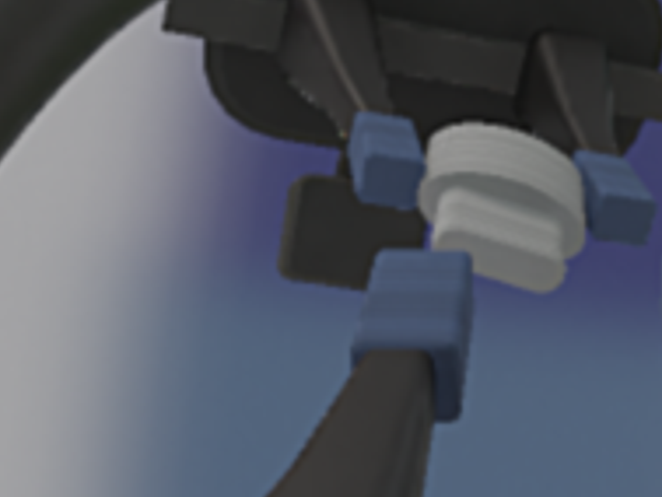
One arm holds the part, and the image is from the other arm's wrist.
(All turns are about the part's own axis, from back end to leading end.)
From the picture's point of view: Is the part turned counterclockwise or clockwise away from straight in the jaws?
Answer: Clockwise
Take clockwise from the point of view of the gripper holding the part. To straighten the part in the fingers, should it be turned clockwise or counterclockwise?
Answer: Clockwise
